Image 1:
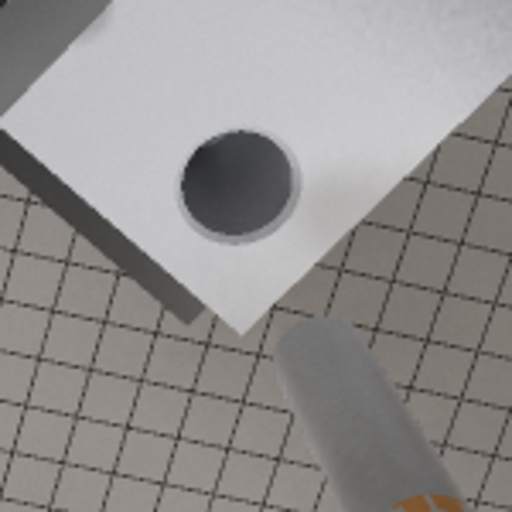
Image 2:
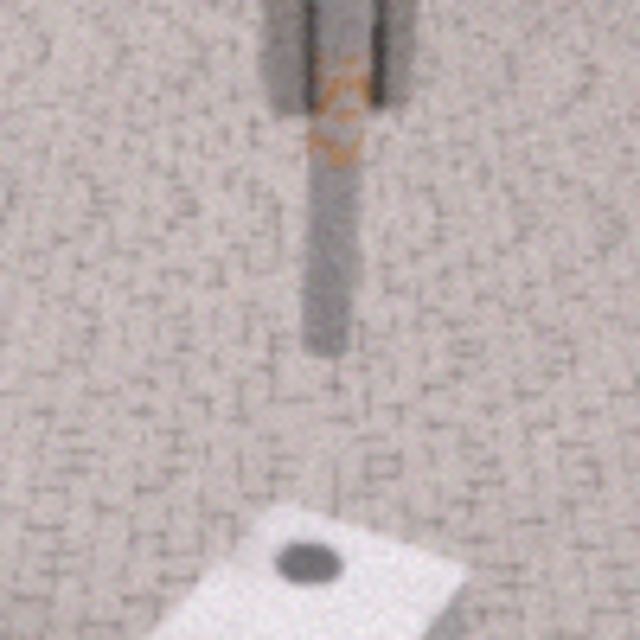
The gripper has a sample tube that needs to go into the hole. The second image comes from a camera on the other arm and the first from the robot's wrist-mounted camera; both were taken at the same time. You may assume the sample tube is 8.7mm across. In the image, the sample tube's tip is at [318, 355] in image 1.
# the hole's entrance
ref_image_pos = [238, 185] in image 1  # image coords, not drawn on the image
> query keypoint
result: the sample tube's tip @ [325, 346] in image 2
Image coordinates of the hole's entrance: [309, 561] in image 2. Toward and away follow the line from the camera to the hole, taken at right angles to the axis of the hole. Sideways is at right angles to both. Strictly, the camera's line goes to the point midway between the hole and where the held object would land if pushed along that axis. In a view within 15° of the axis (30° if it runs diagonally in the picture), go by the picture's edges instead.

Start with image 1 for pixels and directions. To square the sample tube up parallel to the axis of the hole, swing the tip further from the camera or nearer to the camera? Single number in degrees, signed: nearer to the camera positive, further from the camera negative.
0

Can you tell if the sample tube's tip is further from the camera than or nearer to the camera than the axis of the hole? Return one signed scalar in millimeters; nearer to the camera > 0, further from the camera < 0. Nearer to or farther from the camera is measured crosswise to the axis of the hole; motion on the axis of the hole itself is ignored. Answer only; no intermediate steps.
-0.5

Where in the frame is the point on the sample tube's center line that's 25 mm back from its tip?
[391, 485]

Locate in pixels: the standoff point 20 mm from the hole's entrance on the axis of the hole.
[276, 250]

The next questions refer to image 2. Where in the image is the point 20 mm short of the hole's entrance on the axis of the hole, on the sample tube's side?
[314, 467]

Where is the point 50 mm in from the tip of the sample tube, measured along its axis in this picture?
[341, 56]

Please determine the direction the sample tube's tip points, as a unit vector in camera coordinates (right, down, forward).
[-0.05, 0.82, 0.57]

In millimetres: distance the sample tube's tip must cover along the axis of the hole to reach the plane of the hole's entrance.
43.1 mm

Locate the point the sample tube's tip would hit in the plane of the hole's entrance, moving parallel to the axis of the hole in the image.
[314, 555]

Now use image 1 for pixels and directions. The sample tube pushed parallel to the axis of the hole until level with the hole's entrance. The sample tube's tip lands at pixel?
[228, 196]

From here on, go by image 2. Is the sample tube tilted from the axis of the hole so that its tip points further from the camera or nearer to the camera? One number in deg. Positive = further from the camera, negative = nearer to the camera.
0

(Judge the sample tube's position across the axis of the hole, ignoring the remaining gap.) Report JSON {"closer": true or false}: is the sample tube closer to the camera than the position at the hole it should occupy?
{"closer": false}

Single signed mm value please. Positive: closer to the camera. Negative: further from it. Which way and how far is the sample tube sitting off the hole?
-1.5
